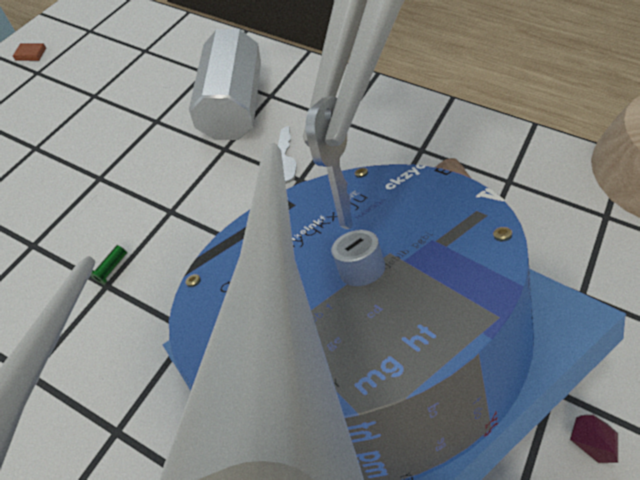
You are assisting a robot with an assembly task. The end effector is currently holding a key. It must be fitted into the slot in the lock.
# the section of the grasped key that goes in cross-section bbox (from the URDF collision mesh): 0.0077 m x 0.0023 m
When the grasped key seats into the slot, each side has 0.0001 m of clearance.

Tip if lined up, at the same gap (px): (348, 227)
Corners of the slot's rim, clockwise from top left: (344, 249), (360, 237), (364, 240), (348, 251)
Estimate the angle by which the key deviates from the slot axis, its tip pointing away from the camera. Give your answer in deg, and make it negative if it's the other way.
-3
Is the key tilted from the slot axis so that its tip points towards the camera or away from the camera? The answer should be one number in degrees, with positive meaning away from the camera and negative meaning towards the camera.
-3
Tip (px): (348, 227)
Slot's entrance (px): (354, 244)
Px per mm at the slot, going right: 2.7
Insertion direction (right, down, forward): [0.29, 0.77, 0.58]
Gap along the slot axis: 8.3 mm
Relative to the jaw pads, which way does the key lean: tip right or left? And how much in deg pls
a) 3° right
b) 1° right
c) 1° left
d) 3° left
d
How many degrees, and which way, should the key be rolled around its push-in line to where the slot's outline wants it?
29° clockwise.
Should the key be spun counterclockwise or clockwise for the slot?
Clockwise
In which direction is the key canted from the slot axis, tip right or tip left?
Left
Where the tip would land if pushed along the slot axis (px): (354, 244)
